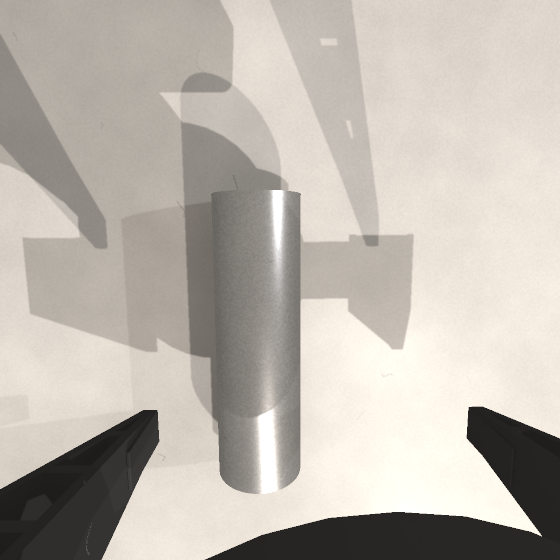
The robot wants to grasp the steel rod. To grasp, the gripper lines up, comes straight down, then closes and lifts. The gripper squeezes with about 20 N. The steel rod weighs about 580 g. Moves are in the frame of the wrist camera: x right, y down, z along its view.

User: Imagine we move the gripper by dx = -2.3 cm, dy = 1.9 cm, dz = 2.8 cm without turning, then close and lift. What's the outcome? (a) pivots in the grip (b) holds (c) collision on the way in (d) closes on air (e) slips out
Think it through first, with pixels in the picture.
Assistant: Open fingertips: (121, 448) and (368, 445)
Their height above the table: 1.6 cm
Way in: clear.
The fingers overlap it by 1.4 cm from their tips.
Width at the pads: 3.1 cm
Once gripped, the pads press on it about 5° from head-on.
Weight: about 580 g
Center of mass: (258, 336), 4.2 cm horizontally from the middle of where it's gripped
That's more twist than the pads can resist.
Answer: a
